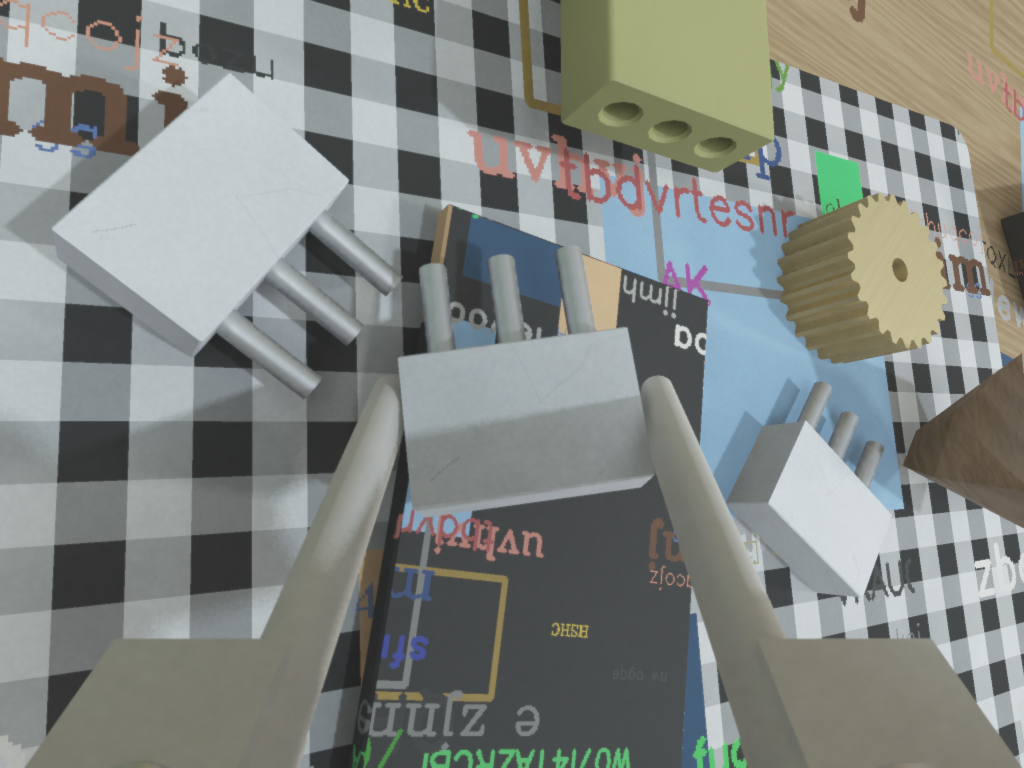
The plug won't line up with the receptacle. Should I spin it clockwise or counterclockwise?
Spin it 30° clockwise.
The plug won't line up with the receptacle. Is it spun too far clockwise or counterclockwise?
It's spun 30° too far counterclockwise.
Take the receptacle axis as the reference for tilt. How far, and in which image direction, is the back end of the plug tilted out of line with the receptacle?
9° to the right
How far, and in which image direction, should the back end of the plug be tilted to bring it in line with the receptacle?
9° to the left
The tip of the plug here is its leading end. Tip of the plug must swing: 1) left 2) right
2
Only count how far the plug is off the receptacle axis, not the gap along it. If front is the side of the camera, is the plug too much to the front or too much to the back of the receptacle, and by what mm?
Too much to the front, 12.0 mm.
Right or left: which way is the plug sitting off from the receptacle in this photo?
left
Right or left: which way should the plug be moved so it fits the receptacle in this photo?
right
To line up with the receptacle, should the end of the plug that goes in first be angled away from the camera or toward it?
toward
